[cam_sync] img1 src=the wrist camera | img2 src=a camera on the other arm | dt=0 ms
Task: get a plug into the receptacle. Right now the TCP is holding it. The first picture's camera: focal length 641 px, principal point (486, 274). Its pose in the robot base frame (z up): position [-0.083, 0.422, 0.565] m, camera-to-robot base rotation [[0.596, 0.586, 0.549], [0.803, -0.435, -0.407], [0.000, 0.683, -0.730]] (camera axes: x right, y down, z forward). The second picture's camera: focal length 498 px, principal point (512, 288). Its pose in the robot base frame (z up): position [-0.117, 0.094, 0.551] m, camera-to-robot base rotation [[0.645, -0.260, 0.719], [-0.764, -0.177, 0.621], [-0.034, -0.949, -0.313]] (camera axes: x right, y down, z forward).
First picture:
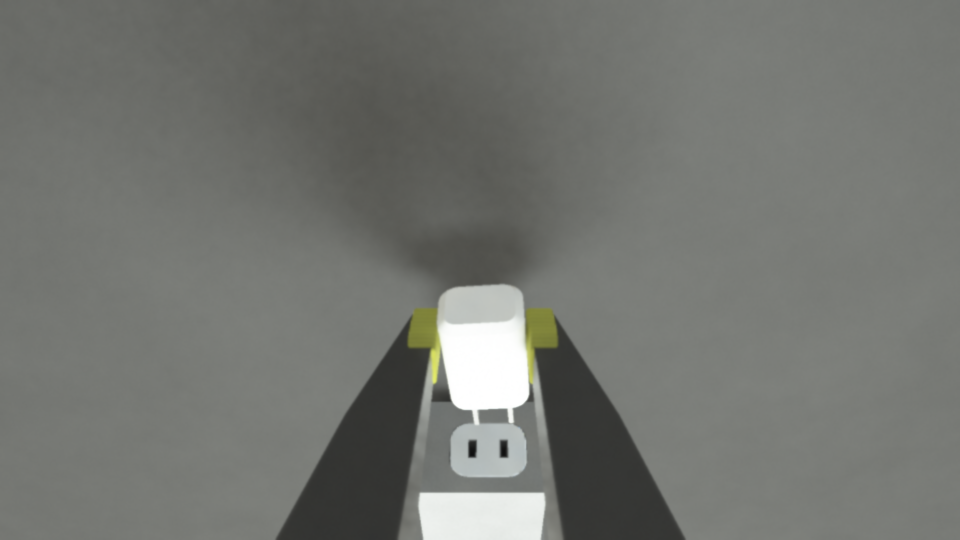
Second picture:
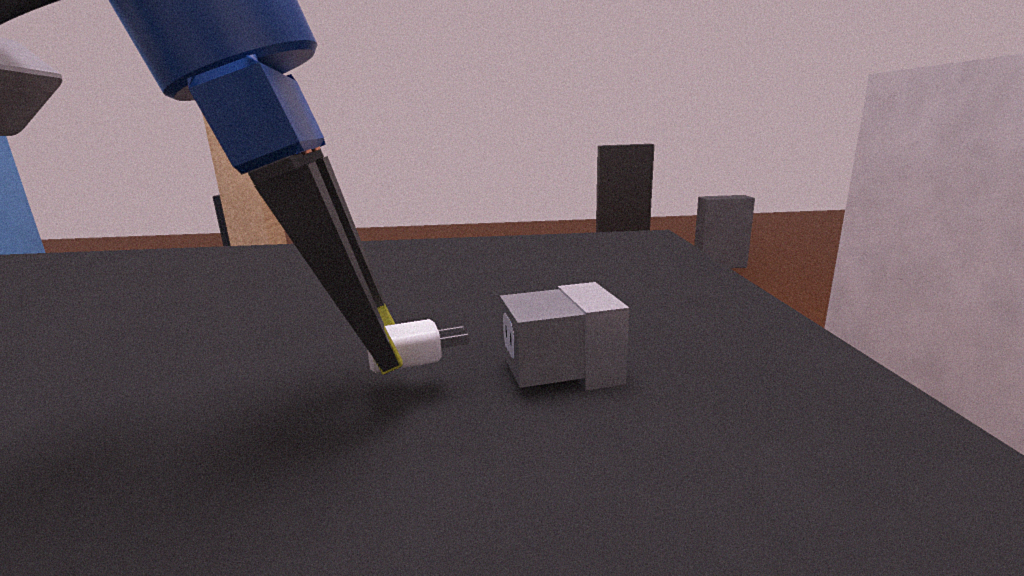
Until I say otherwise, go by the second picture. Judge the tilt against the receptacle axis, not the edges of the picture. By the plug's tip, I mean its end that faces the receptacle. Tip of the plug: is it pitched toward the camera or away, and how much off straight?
Away, 4°

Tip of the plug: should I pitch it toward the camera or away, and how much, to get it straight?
Toward, 4°

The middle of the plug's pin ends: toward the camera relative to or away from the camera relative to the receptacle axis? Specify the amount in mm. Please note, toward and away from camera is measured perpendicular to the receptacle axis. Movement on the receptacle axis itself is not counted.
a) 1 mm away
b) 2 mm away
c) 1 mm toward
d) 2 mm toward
a

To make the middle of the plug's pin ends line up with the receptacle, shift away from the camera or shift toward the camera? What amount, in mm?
Toward, 1 mm

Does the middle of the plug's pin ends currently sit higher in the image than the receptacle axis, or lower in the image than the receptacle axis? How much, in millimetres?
Higher, 4 mm
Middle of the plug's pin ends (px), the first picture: (494, 417)
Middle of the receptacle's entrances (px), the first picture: (488, 448)
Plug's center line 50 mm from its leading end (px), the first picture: (482, 325)
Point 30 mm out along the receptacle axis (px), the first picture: (488, 404)
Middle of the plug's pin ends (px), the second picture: (466, 334)
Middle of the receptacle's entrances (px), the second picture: (508, 335)
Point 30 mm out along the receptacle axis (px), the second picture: (461, 341)
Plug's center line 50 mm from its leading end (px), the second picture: (384, 348)
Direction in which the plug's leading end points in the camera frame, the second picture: [0.95, -0.13, 0.28]
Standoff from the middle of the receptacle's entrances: 26 mm
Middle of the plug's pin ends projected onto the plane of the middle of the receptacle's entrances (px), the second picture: (507, 329)
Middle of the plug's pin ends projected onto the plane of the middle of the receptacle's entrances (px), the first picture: (493, 455)
